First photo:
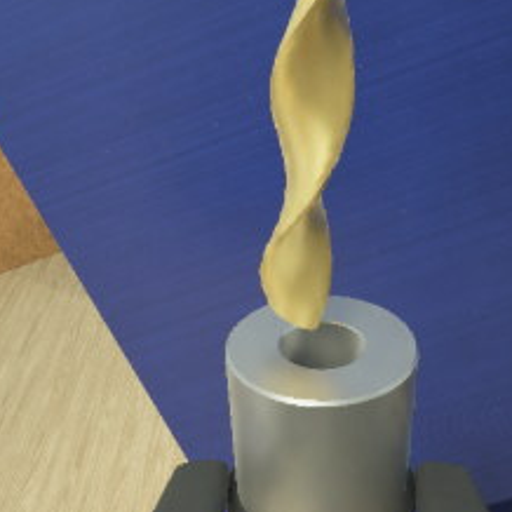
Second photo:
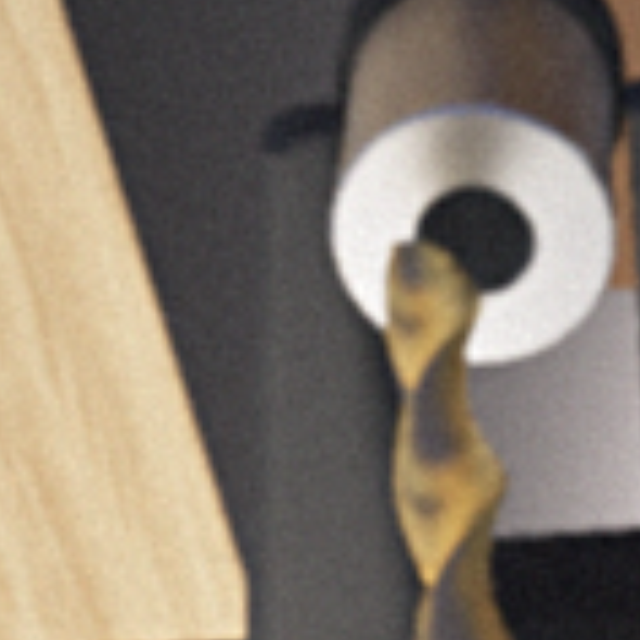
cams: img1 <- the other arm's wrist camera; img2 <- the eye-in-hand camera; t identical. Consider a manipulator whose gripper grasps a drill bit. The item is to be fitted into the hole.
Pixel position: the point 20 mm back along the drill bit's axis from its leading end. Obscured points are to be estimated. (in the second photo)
(448, 439)

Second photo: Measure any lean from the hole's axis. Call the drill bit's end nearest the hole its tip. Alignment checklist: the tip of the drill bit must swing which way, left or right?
right

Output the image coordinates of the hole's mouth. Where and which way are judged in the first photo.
(322, 343)

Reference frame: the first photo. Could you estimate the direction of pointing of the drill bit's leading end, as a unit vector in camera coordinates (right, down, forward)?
[-0.11, 0.70, 0.70]

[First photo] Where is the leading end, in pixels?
(292, 311)

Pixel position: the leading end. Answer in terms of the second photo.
(430, 269)

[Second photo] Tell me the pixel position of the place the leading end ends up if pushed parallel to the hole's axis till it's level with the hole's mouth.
(432, 241)

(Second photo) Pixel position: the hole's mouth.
(475, 243)

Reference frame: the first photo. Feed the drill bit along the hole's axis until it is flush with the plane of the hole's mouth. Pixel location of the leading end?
(293, 341)

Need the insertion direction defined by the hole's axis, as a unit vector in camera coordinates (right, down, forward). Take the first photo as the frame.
[-0.01, 0.76, 0.65]

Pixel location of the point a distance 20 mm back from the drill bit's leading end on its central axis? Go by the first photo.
(307, 144)

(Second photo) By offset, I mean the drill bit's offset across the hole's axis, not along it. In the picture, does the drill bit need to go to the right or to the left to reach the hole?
It needs to go to the right.

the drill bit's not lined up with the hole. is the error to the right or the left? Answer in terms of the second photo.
to the left

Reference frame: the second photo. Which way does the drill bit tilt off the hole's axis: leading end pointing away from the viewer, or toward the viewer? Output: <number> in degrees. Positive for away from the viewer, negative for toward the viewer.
-3

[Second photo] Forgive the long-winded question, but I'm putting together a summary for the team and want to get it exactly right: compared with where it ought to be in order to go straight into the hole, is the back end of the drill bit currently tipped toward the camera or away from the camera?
Away

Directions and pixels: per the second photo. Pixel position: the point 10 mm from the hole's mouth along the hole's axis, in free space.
(471, 314)
